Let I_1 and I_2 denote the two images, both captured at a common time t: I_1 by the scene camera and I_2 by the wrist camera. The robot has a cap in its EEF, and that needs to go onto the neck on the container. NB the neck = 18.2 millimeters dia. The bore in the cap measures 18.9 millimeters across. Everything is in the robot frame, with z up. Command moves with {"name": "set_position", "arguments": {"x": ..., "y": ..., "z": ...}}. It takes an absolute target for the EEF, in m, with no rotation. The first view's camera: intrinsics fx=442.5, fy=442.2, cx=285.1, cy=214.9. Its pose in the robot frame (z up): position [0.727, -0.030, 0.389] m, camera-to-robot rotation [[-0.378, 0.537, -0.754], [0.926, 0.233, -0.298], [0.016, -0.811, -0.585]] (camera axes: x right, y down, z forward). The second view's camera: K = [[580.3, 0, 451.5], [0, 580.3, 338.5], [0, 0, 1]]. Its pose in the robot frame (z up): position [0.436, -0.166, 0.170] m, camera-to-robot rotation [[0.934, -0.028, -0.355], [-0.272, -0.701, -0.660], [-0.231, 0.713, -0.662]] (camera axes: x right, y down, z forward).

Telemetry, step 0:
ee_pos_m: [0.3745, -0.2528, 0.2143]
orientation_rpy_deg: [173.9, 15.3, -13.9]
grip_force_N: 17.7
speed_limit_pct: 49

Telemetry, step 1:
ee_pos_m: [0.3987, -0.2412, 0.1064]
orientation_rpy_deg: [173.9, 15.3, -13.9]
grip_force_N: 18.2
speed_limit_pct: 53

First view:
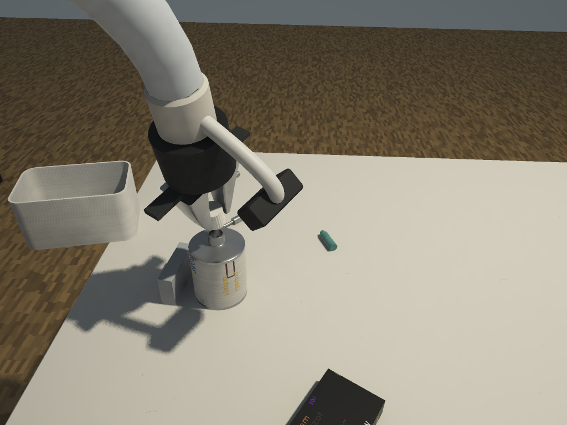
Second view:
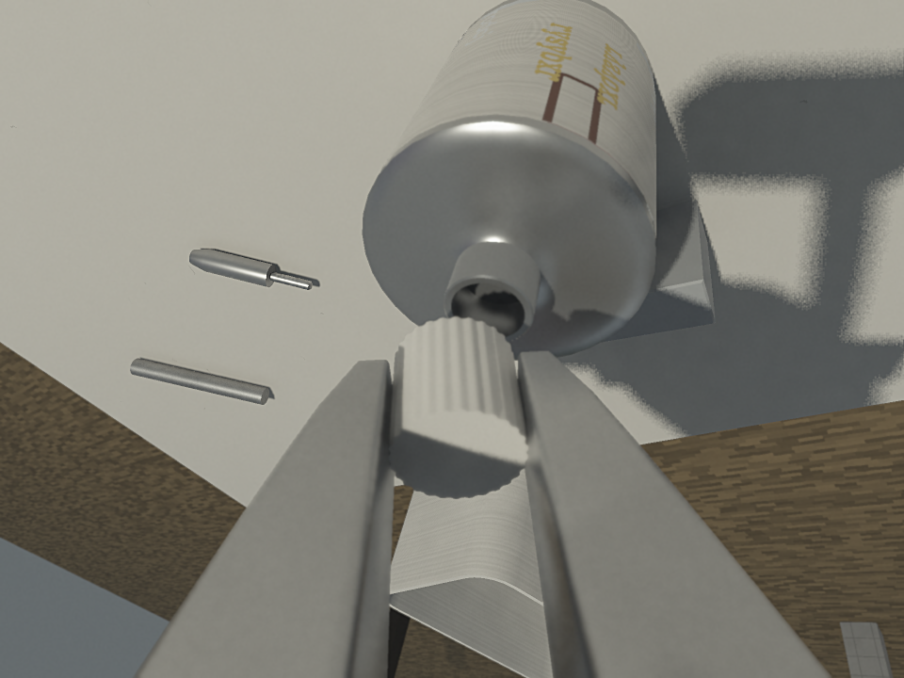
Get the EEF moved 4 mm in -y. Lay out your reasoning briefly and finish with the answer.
Now at [0.3987, -0.2412, 0.1064]
Move by [0.0000, -0.0040, 0.0000]
x: 0.3987 + 0.0000 = 0.3987
y: -0.2412 - 0.0040 = -0.2452
z: 0.1064 + 0.0000 = 0.1064
Final answer: {"name": "set_position", "arguments": {"x": 0.3987, "y": -0.2452, "z": 0.1064}}
